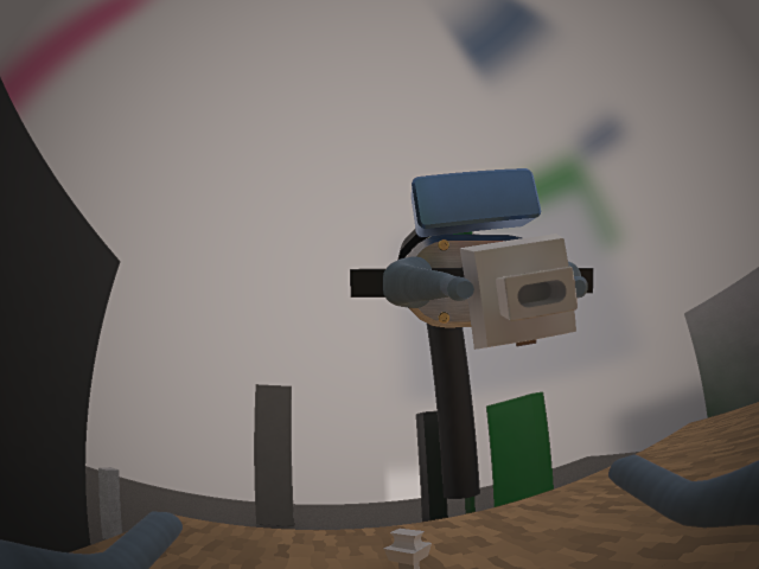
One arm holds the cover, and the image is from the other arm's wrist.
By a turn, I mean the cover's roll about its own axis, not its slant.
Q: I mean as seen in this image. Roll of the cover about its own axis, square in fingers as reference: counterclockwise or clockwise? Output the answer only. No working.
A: Counterclockwise
